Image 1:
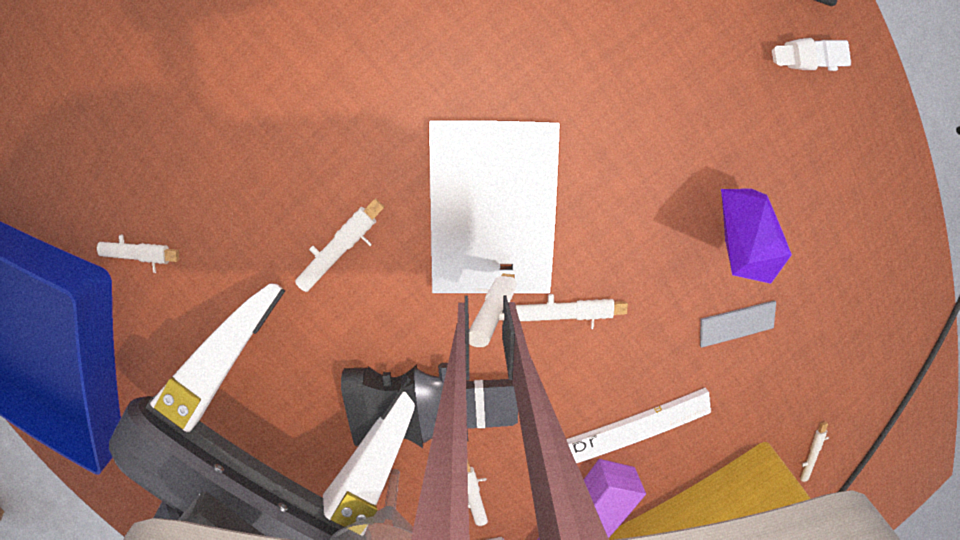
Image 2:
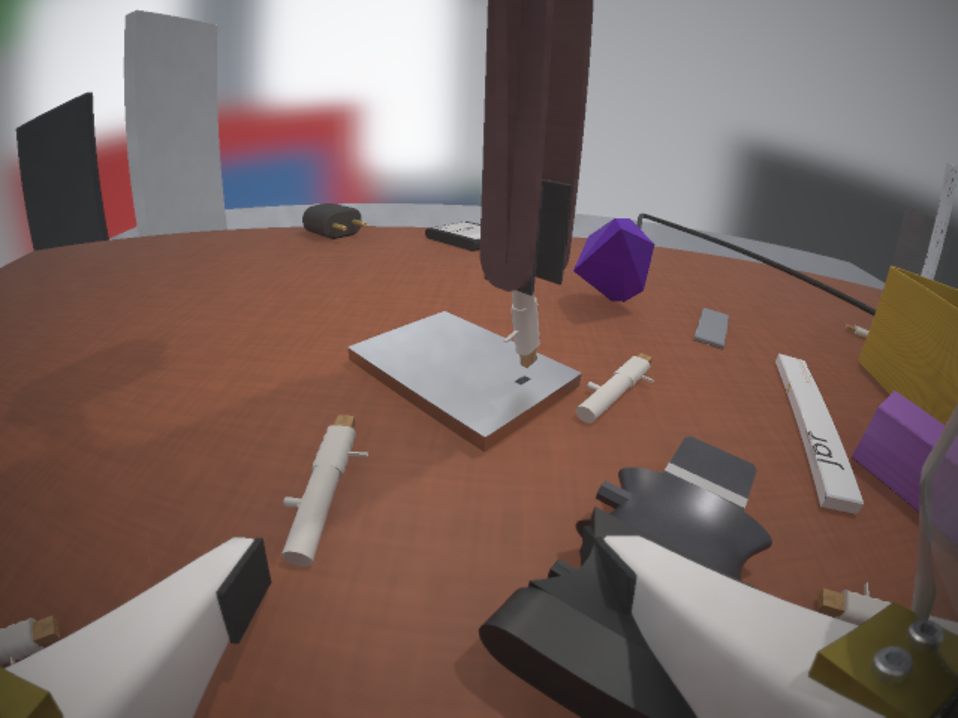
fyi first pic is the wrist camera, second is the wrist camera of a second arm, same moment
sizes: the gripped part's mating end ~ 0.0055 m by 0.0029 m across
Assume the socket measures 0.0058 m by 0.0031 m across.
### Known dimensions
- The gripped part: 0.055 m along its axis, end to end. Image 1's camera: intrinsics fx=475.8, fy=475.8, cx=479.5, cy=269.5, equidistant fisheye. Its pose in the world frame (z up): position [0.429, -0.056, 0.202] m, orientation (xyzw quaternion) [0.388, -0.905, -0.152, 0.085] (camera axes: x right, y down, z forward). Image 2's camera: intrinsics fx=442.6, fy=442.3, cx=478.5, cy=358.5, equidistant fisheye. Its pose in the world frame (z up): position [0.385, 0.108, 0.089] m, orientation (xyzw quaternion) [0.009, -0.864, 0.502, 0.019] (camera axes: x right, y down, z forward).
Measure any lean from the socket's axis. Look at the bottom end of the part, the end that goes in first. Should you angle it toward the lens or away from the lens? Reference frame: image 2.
toward
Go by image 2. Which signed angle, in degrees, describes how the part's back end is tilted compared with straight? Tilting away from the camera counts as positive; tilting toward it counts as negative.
-14°
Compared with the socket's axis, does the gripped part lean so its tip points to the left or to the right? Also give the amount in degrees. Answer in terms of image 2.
right, 8°
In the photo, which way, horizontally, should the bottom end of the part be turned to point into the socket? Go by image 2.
Left
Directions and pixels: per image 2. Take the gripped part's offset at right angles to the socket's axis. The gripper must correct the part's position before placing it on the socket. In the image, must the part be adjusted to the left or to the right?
To the left
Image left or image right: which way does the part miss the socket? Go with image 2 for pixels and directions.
Image right
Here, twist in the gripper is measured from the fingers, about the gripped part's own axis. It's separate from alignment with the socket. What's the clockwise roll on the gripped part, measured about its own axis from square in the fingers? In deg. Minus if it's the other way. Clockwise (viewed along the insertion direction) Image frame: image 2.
0
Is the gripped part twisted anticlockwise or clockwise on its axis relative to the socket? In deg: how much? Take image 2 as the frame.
0°
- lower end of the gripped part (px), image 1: [508, 276]
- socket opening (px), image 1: [506, 267]
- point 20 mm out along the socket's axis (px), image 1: [510, 284]
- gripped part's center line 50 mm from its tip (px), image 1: [481, 331]
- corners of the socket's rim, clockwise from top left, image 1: [499, 263], [513, 263], [512, 270], [499, 270]
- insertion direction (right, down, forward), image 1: [-0.04, -0.34, 0.94]
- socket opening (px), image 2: [522, 380]
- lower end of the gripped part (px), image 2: [528, 362]
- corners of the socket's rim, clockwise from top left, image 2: [514, 381], [524, 375], [531, 378], [521, 384]
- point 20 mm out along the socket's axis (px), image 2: [528, 328]
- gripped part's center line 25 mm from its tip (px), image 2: [524, 302]
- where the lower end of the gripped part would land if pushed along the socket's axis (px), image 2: [526, 381]
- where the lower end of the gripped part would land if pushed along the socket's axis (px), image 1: [507, 270]
